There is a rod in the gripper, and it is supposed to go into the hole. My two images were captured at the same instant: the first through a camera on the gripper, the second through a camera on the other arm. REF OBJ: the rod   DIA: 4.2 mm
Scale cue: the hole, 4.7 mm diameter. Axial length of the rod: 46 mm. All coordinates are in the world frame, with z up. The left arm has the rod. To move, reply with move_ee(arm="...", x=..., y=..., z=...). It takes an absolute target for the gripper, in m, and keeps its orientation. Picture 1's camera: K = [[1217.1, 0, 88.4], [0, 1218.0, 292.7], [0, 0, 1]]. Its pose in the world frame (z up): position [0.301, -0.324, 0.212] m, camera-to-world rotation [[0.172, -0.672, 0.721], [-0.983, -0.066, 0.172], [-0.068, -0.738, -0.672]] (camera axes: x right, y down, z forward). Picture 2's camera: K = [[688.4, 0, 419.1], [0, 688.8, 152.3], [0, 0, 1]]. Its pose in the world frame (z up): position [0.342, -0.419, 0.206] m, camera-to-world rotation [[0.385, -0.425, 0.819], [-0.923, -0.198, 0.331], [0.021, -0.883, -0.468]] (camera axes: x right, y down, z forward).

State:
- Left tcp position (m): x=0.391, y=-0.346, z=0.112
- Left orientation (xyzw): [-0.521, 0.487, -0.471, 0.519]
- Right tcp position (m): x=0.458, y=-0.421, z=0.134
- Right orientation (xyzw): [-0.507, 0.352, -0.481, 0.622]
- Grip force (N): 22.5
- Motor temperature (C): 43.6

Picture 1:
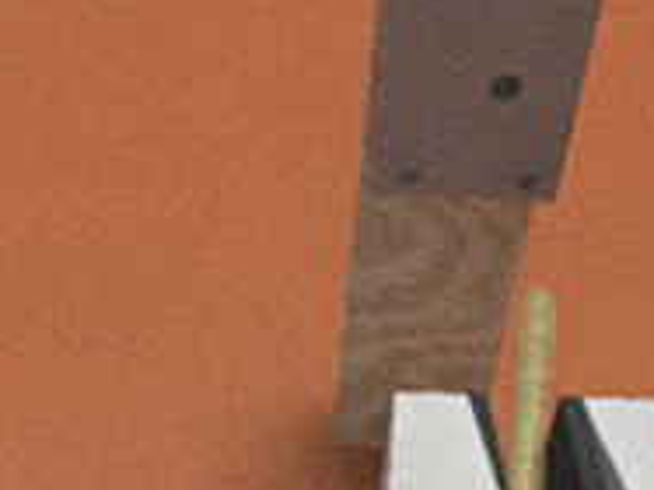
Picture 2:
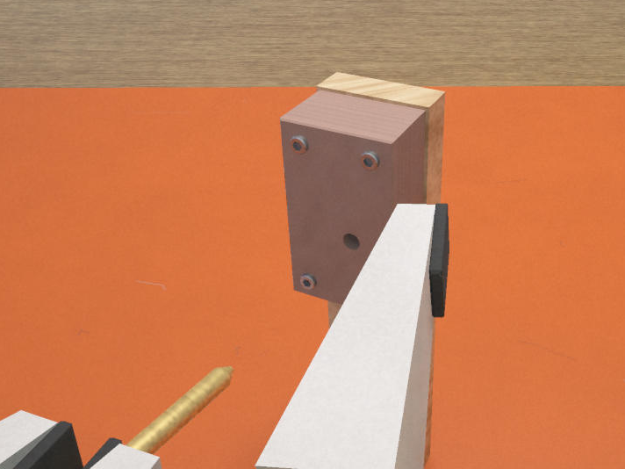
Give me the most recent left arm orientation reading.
[-0.521, 0.487, -0.471, 0.519]
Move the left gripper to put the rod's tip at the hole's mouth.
move_ee(arm="left", x=0.439, y=-0.346, z=0.110)
